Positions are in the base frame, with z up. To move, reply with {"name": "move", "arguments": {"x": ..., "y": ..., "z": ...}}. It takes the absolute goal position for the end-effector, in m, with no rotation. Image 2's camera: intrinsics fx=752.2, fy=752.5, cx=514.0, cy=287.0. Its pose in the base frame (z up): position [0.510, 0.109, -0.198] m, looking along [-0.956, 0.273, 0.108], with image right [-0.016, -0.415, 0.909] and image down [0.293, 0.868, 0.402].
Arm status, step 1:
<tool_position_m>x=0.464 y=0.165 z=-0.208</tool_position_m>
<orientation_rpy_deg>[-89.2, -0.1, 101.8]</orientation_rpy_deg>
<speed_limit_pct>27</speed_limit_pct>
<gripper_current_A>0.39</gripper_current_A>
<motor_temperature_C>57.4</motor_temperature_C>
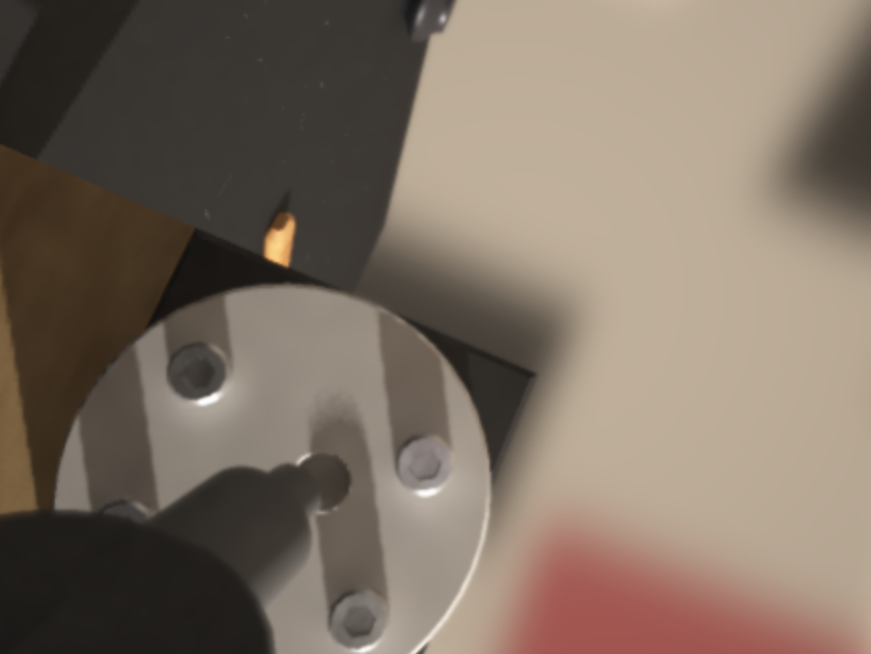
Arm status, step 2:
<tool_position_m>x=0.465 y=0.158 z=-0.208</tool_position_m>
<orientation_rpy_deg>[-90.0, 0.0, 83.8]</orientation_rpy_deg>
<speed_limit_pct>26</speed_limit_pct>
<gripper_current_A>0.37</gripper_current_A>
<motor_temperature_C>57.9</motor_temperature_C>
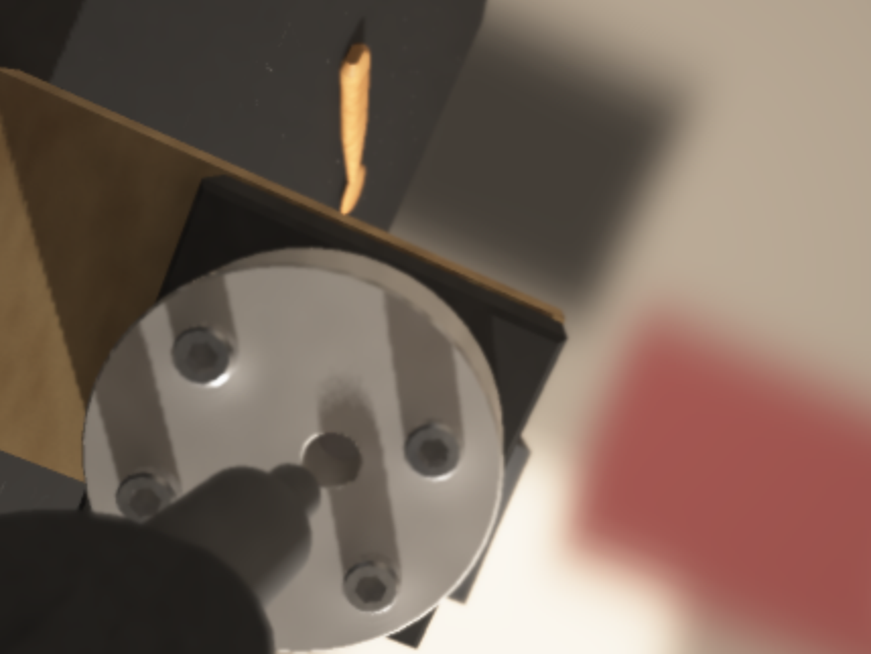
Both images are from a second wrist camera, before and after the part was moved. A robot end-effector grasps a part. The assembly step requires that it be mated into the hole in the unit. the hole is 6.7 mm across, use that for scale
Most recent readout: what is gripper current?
0.37 A
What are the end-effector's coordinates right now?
x=0.465 y=0.158 z=-0.208
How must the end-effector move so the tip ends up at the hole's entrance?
{"name": "move", "arguments": {"x": 0.456, "y": 0.159, "z": -0.206}}
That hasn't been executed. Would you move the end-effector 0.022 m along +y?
{"name": "move", "arguments": {"x": 0.465, "y": 0.180, "z": -0.208}}
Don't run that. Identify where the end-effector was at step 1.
x=0.464 y=0.165 z=-0.208
